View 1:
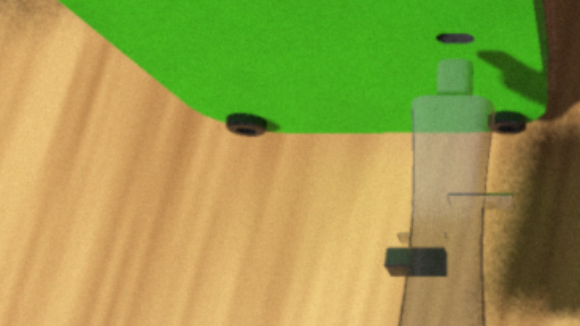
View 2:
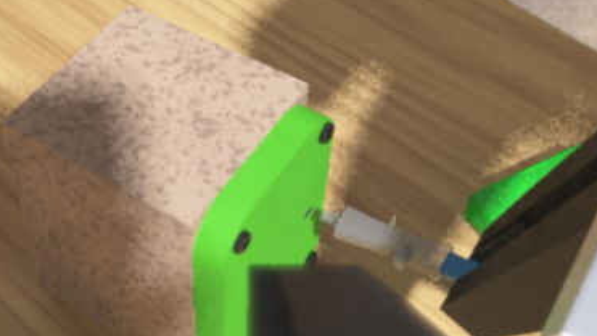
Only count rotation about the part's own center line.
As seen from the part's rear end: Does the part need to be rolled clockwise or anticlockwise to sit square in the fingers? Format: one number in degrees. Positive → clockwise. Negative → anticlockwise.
0.0
